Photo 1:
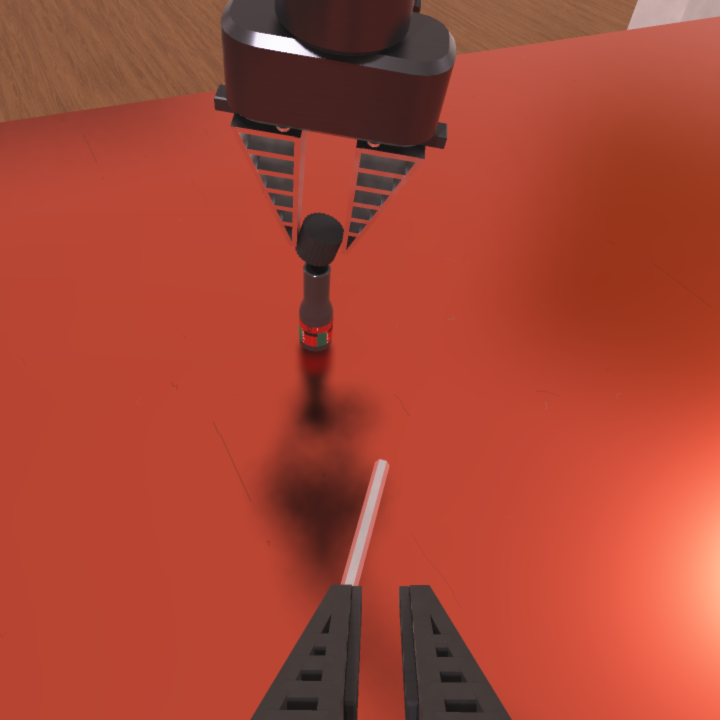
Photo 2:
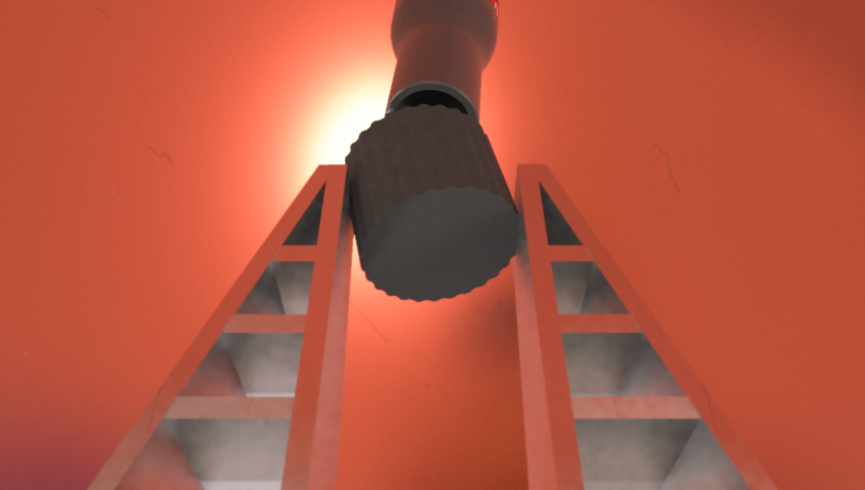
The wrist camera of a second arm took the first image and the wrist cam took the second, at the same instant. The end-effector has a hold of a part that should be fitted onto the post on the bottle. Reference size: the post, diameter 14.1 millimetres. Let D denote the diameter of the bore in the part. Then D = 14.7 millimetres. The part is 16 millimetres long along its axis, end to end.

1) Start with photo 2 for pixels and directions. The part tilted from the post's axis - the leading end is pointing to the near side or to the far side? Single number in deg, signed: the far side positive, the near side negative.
-5
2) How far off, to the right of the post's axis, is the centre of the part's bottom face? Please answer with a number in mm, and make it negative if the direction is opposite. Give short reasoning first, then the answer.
Leading end at (417, 165), post at (431, 124)
Gap along the axis ≈ 10.6 mm
Pushed straight on, it lands at (424, 124)
Its miss has a component of 7.2 px left
Scale that way ≈ 6.81 px/mm
Offset = 7.2 / 6.81 = 1.1 mm
So: -1.1
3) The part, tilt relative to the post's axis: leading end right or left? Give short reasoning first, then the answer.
Leading end at (417, 165)
10 mm back along its center line: (432, 217)
If it were straight, that would be at (411, 210)
The difference has a component of 22.6 px right
At about 7.85 px/mm, that's 22.6 / 7.85 = 2.9 mm
Its back end leans asin(2.9 / 10) = 17° that way, so its leading end points left
So: Left
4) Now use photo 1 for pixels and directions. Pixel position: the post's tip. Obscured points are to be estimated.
(317, 267)
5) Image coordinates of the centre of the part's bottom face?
(315, 250)
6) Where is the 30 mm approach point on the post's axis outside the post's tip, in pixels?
(317, 217)
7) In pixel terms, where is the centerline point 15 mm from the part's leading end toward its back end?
(323, 229)
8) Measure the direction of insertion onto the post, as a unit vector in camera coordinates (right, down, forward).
[-0.07, 0.67, 0.74]
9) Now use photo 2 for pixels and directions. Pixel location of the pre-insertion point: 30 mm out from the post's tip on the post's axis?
(412, 259)
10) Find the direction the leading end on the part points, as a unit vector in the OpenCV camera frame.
[-0.21, -0.72, 0.66]
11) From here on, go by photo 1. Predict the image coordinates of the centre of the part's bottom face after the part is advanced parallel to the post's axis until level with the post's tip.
(314, 267)
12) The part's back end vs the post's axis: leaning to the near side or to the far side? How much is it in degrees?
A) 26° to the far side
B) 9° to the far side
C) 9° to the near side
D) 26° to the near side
C
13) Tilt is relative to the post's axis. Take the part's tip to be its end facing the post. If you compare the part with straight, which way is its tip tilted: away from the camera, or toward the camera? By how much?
Away from the camera, 9 degrees
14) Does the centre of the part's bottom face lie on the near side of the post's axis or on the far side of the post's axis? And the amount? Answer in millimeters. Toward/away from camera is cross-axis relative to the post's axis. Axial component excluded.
Far side, 0.1 mm
